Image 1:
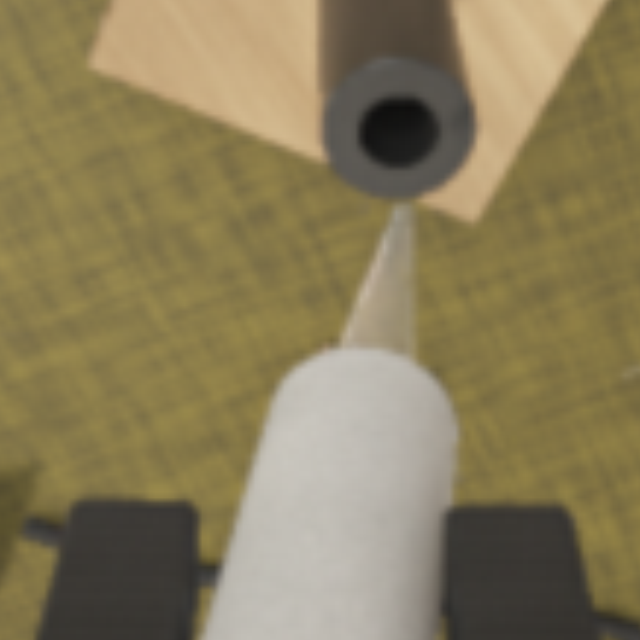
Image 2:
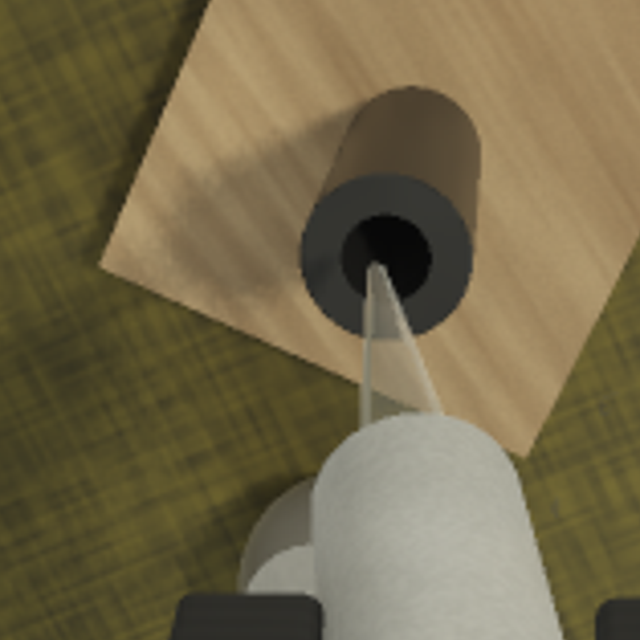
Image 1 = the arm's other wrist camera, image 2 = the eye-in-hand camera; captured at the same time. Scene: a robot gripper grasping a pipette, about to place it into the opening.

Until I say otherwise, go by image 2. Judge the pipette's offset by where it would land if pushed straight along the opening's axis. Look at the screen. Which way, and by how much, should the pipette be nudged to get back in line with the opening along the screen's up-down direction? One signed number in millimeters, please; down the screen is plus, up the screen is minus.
+3 mm

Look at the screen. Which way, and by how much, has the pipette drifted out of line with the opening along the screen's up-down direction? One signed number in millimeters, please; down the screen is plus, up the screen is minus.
-3 mm

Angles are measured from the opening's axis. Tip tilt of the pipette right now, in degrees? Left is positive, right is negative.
+7°

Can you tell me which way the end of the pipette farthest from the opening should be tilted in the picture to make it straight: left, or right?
Left

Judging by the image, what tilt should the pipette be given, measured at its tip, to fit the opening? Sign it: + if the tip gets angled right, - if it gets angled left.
7°

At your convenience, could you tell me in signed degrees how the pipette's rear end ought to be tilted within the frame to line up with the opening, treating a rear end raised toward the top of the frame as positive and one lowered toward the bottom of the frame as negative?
+6°

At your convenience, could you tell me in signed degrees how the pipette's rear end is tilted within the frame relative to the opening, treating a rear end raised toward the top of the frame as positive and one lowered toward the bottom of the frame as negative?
-6°

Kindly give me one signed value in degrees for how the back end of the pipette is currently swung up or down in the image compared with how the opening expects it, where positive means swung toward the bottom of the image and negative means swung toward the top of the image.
+6°
